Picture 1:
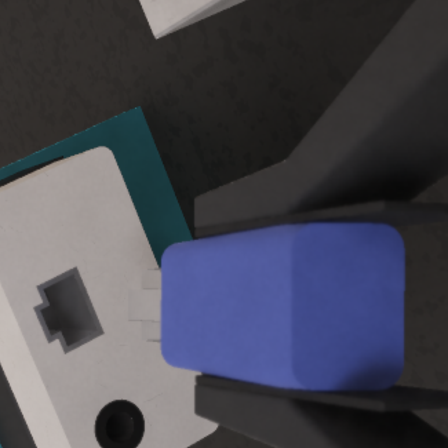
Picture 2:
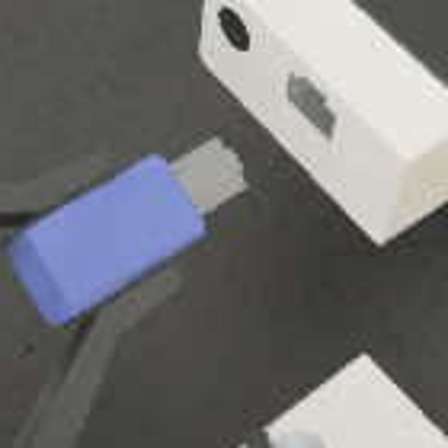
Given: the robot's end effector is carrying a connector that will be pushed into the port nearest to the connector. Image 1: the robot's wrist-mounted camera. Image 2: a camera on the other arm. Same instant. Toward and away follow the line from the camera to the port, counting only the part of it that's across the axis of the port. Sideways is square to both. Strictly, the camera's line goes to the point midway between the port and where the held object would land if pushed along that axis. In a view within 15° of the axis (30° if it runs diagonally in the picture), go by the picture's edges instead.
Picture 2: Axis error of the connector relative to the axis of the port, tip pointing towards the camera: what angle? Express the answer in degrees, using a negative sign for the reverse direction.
-10

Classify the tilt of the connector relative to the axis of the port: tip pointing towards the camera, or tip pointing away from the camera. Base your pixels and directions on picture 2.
away

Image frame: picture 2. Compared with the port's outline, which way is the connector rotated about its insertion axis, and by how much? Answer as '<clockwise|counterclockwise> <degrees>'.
clockwise 25

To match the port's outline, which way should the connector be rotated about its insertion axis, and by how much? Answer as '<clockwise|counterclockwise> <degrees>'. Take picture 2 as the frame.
counterclockwise 25

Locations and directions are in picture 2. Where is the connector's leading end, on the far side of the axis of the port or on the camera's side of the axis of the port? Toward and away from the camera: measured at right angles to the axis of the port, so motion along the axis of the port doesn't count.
far side

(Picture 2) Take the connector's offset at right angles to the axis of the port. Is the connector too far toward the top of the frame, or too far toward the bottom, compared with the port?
Too far toward the bottom
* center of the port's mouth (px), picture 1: [70, 310]
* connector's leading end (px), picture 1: [160, 304]
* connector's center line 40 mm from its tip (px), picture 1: [301, 306]
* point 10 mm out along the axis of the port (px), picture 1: [97, 311]
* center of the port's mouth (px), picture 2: [310, 106]
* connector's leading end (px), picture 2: [225, 165]
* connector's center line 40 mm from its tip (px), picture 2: [73, 258]
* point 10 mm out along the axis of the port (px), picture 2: [272, 128]
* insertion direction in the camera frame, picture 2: [0.83, -0.43, 0.36]
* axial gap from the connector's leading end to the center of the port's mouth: 20.8 mm
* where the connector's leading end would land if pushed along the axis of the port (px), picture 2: [303, 118]
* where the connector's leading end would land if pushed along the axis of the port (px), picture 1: [97, 303]

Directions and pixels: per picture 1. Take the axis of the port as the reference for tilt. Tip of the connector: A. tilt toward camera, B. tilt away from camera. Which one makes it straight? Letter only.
A

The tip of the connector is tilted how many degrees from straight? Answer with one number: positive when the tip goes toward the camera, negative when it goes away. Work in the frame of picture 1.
-11°
